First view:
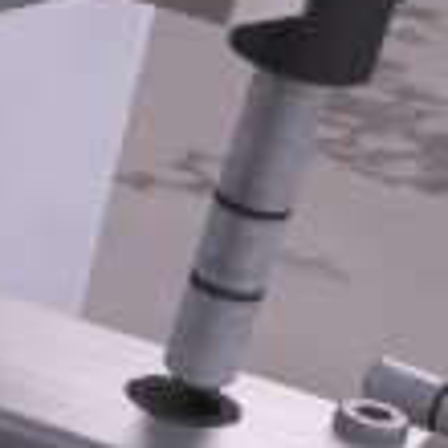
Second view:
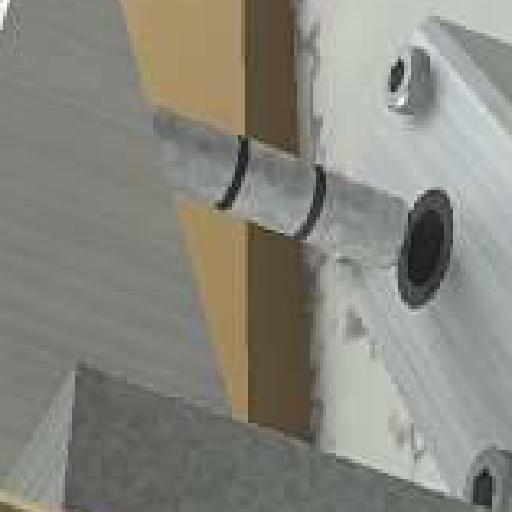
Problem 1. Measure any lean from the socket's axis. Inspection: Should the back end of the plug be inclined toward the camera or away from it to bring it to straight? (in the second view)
The back end should be inclined 3° toward the camera.

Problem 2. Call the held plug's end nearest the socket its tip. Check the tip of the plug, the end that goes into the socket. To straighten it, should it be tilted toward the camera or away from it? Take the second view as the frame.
Away from it

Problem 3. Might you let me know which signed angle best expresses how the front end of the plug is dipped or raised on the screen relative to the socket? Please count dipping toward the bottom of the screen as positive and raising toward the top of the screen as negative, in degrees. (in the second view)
+2°

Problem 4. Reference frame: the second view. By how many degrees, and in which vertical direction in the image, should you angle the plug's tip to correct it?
2° up

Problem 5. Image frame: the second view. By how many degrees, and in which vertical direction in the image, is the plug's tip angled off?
2° down
